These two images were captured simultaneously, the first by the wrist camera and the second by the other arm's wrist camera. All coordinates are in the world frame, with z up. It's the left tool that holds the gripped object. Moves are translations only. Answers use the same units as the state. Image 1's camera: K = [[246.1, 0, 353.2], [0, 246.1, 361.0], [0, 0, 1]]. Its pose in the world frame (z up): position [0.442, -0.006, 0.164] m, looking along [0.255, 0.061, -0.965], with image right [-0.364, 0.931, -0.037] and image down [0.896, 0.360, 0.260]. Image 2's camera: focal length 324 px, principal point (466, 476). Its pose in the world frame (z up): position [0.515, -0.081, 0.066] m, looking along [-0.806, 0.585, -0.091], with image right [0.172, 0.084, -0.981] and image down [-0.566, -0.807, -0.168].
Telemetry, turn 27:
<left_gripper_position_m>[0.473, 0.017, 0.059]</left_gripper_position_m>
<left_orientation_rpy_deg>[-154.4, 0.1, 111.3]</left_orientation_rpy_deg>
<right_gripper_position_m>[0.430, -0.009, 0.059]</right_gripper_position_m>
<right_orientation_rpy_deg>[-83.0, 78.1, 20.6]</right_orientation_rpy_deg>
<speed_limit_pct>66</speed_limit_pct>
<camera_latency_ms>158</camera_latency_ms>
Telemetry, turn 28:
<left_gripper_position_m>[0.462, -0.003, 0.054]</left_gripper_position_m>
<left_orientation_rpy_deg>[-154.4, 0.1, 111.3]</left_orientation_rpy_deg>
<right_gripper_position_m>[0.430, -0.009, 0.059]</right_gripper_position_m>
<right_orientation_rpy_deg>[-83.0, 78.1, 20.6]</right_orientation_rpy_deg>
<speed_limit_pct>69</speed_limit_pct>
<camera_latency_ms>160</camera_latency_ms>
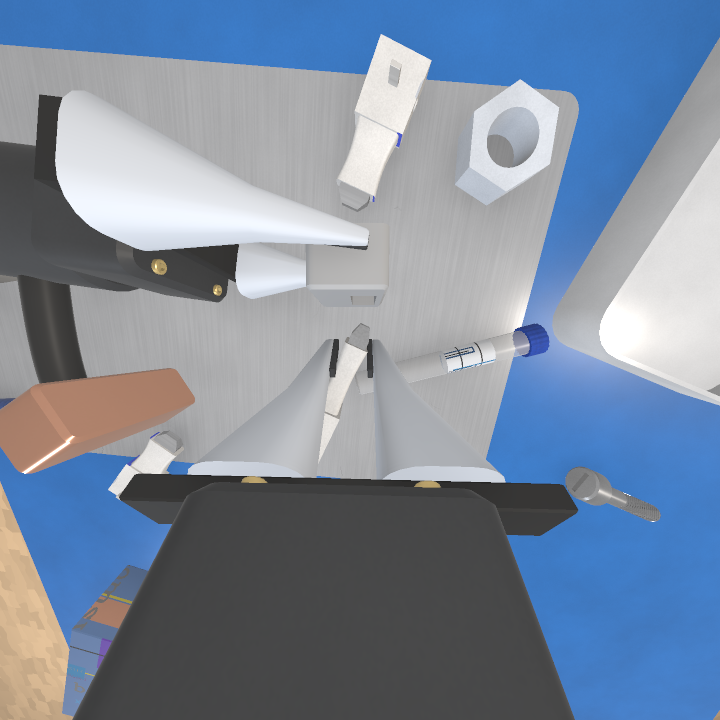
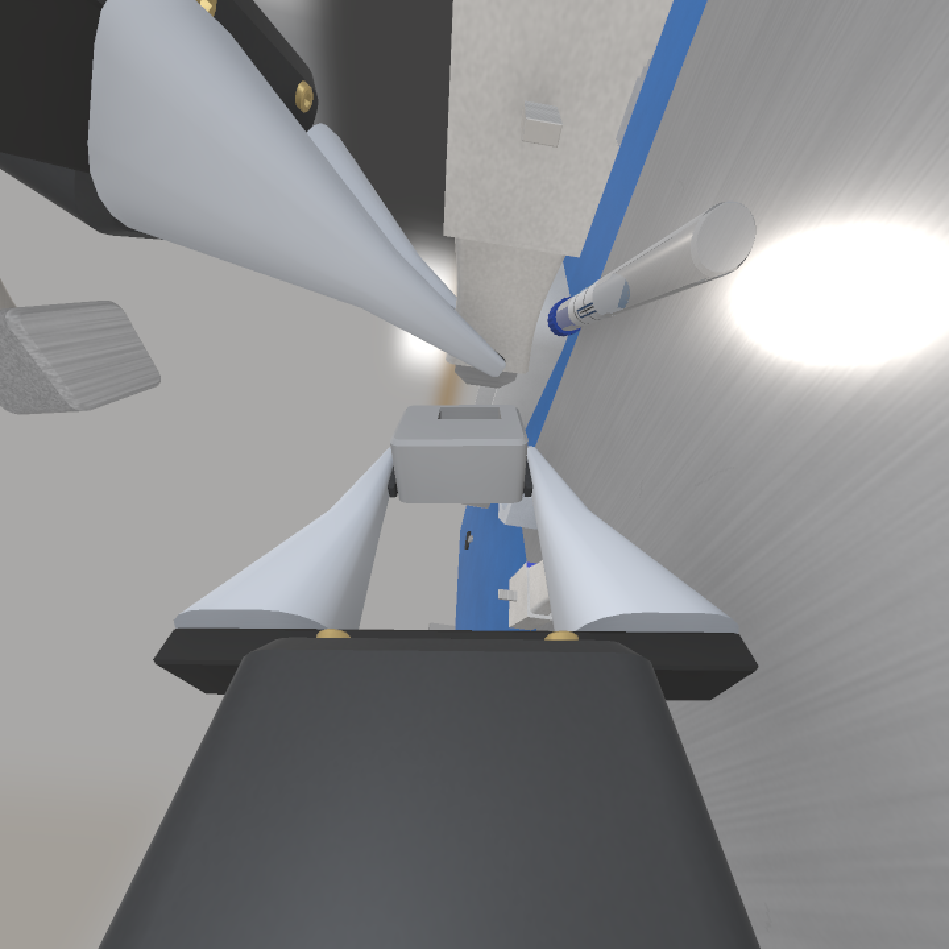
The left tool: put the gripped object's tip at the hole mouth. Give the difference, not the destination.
[-0.009, -0.005, 0.002]

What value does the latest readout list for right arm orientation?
[-83.0, 78.1, 20.6]
